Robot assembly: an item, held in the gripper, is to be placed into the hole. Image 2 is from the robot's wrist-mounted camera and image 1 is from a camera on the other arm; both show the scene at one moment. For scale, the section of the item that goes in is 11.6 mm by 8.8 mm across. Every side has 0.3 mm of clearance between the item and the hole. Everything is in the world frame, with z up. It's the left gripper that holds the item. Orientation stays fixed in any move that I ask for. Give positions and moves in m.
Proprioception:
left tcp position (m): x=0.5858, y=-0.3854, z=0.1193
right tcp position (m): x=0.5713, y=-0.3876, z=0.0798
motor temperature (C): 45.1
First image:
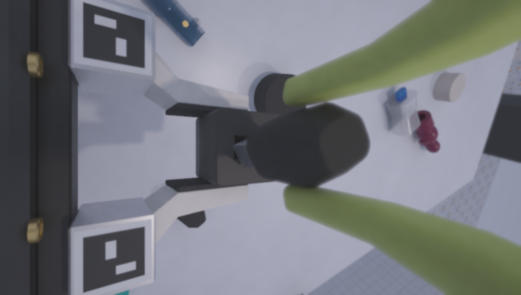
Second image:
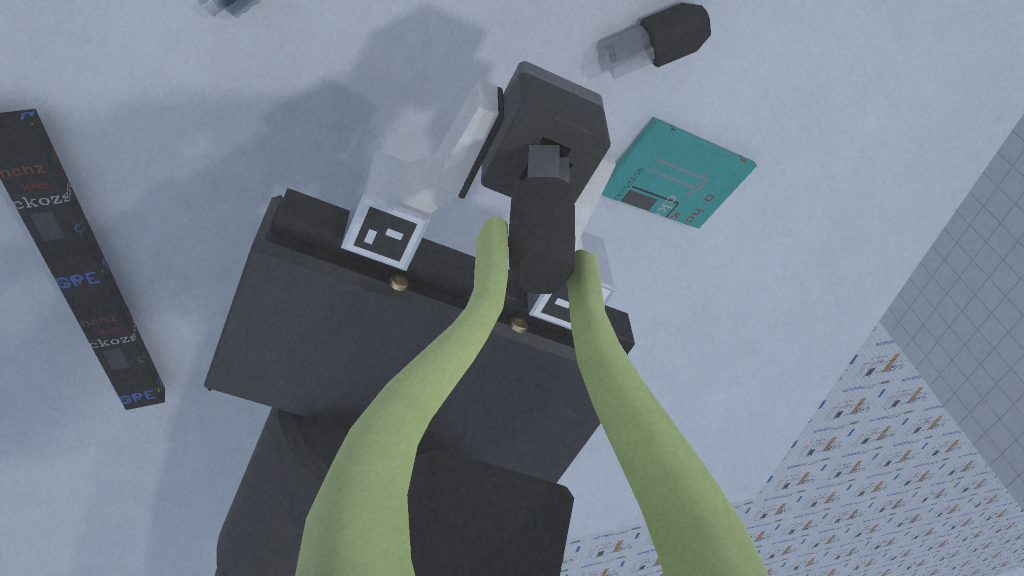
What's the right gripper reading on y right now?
-0.3876
